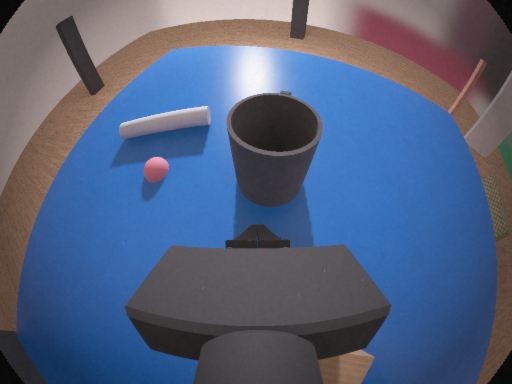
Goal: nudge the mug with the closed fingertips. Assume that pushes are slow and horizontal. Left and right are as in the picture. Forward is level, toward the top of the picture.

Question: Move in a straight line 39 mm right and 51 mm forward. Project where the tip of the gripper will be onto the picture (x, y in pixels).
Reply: (294, 180)

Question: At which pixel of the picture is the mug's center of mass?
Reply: (273, 152)

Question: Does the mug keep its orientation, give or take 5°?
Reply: No.
